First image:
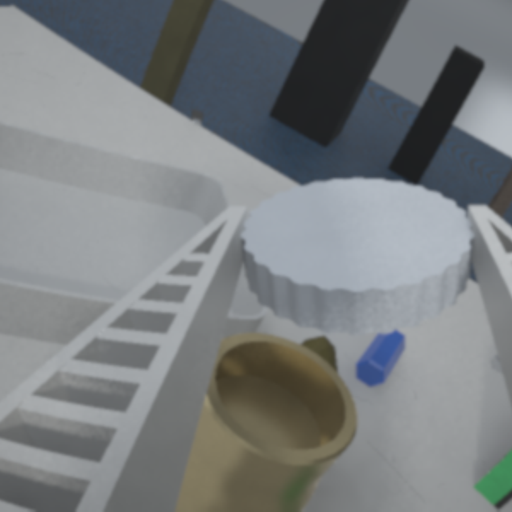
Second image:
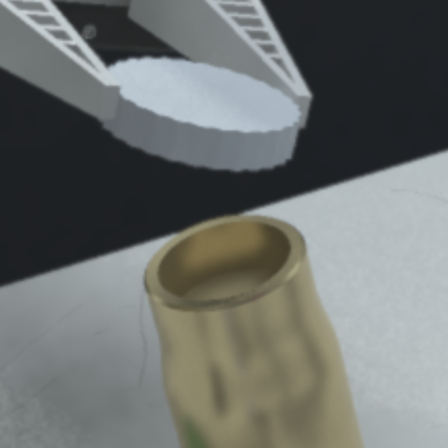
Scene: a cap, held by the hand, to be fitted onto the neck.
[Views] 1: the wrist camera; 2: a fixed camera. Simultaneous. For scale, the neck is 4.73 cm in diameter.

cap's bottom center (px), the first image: (357, 264)
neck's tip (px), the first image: (282, 392)
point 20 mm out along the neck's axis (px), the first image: (312, 346)
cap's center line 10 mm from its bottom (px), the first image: (357, 228)
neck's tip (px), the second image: (224, 259)
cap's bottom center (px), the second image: (195, 131)
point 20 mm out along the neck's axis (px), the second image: (208, 201)
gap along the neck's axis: 45.5 mm
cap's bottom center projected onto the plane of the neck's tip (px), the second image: (231, 266)
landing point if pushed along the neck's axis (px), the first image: (284, 380)

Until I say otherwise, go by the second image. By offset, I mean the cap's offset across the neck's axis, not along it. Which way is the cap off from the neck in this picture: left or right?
right

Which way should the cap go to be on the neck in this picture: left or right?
left

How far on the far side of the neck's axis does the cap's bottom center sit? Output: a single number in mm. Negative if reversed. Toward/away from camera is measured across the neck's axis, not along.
-4.5

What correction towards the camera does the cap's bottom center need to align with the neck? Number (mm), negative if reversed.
-4.5

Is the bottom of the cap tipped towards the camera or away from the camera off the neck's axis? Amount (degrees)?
towards, 7.8°

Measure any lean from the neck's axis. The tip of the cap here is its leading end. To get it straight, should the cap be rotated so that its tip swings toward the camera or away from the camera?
Away from the camera

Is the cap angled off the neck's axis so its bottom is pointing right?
no

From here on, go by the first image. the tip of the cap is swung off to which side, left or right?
right

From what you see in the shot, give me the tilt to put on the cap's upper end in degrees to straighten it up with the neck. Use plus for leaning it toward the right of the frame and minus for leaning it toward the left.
25.7°
